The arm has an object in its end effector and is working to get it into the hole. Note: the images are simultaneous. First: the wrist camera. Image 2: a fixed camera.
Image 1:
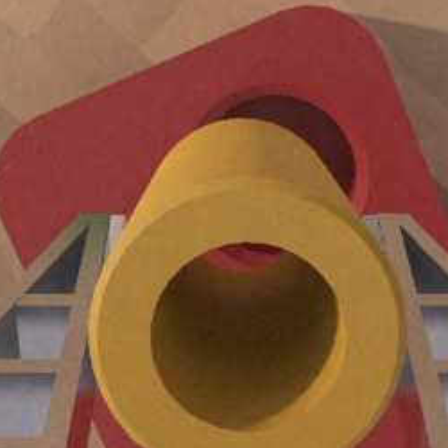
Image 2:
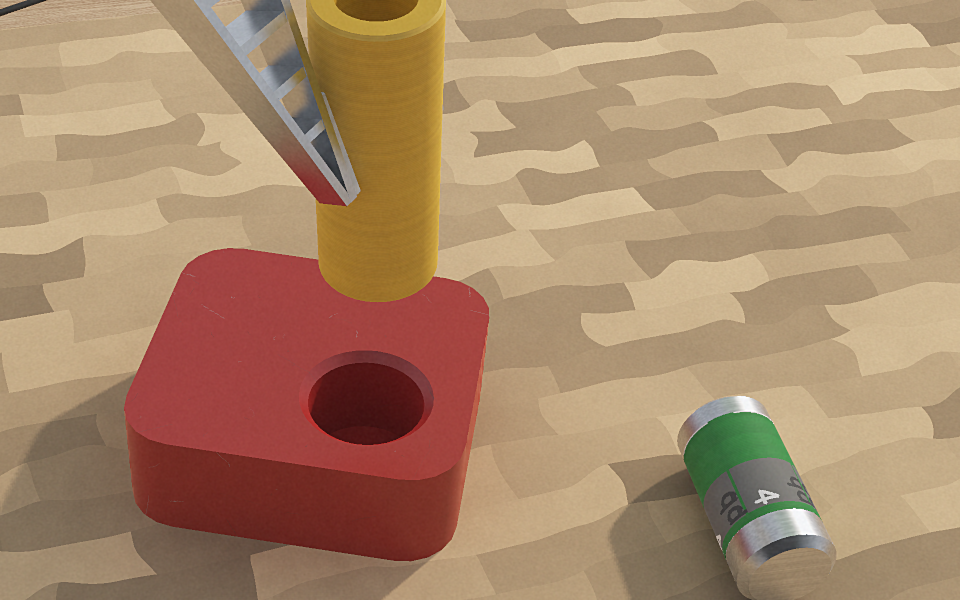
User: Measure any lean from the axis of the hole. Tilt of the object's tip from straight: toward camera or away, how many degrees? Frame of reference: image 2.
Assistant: Away, 5°

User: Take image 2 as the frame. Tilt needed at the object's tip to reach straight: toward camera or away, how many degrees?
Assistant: Toward, 5°

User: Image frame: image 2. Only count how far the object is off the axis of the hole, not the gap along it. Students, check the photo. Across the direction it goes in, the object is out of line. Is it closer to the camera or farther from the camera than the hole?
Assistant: Farther

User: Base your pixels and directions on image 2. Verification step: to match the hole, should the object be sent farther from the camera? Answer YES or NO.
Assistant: NO

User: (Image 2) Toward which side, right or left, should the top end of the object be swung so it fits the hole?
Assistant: right

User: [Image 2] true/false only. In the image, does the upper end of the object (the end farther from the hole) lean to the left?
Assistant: true

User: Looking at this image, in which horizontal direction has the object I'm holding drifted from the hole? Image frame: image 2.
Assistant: To the right.
